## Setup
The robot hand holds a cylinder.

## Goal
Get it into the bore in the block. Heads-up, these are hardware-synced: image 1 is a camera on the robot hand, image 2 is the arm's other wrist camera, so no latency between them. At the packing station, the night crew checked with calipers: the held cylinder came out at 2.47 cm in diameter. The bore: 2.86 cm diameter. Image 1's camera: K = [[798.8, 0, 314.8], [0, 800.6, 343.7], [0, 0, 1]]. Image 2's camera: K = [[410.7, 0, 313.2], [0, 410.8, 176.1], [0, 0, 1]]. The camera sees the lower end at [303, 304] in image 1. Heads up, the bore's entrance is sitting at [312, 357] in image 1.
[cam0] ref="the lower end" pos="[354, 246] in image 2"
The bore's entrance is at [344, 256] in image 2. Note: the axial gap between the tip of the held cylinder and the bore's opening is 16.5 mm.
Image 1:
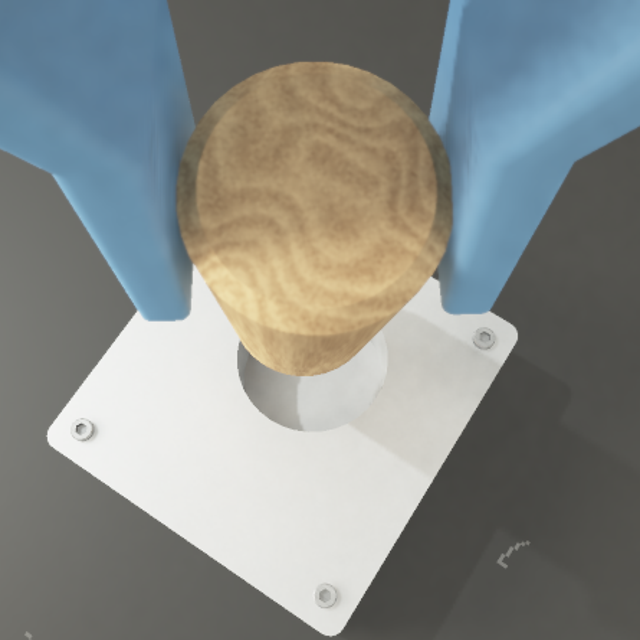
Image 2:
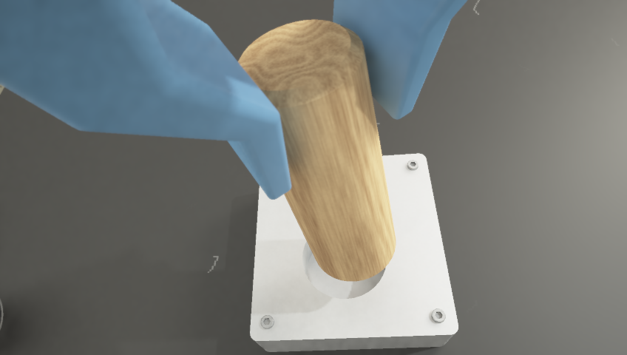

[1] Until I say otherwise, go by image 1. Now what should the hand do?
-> Swing the cylinder's top 11° further from the camera, pivoting on its lower end. Move the cylinder 4.7 mm nearer to the camera. Then guide it straight in.
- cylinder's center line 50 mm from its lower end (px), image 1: [311, 238]
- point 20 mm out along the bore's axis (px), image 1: [310, 324]
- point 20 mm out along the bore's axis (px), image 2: [341, 232]
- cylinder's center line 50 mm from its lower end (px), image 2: [316, 126]
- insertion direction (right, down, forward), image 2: [0.10, 0.53, 0.85]
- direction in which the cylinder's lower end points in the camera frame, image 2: [0.23, 0.63, 0.74]
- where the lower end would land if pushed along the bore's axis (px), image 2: [355, 265]
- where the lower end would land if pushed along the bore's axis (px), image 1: [305, 334]
